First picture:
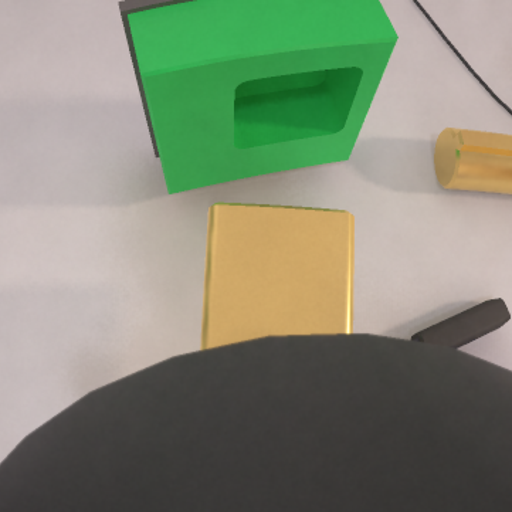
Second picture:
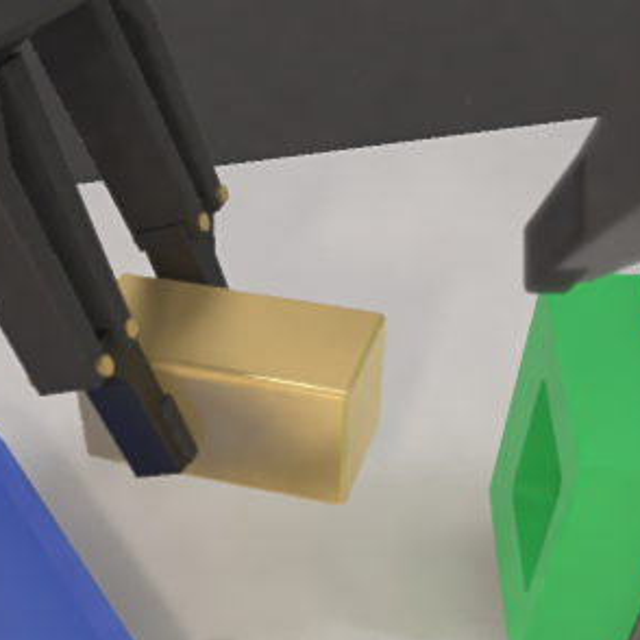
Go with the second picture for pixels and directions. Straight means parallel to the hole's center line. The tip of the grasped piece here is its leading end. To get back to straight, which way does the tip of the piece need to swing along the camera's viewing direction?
Away from the camera
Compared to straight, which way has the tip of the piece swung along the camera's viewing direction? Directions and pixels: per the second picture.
Toward the camera
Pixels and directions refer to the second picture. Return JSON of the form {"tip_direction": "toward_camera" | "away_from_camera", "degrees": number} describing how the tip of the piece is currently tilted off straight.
{"tip_direction": "toward_camera", "degrees": 15}
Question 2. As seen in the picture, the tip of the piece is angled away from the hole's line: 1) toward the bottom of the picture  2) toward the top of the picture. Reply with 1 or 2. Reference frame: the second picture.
1
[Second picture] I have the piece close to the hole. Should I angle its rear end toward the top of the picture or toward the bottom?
Bottom
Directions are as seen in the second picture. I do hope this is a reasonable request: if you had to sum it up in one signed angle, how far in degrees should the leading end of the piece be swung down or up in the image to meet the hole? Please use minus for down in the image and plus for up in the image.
+8°
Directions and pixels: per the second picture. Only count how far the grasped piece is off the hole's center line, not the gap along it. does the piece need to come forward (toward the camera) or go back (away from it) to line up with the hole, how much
forward, 8.9 mm
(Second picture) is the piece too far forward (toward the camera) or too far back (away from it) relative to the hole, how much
too far back, 8.9 mm
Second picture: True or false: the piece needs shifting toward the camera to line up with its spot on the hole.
True
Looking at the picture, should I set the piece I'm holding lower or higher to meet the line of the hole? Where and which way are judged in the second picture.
lower
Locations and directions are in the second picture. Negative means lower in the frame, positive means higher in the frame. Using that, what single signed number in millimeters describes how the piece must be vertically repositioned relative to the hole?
-17.0 mm
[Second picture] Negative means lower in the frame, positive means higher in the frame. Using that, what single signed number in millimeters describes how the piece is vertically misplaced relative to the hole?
+17.0 mm
